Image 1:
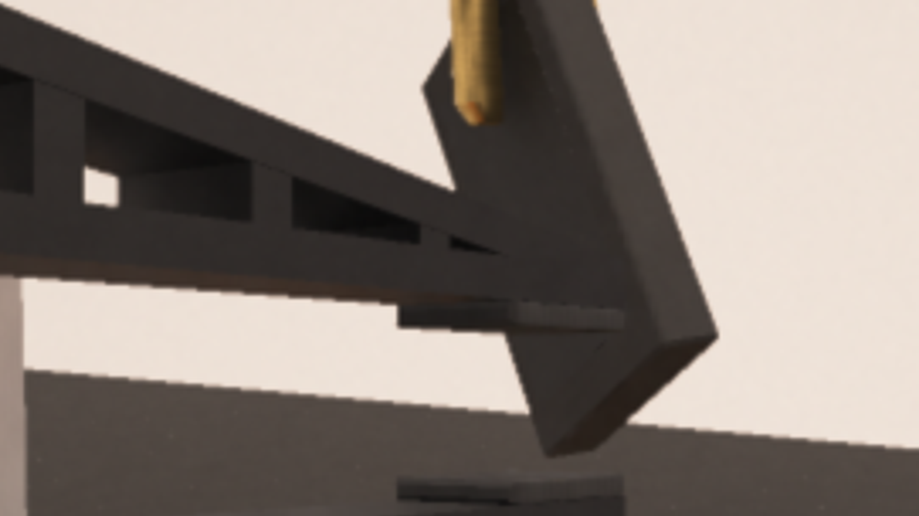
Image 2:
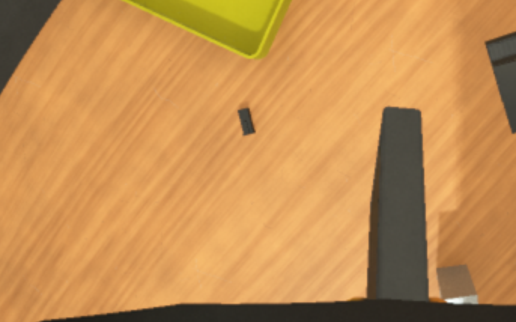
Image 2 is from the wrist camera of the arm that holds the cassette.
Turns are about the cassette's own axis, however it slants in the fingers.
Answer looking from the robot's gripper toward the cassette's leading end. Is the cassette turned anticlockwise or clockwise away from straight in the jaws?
Clockwise

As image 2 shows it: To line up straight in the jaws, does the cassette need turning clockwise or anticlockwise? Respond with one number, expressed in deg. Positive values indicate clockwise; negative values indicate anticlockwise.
-7
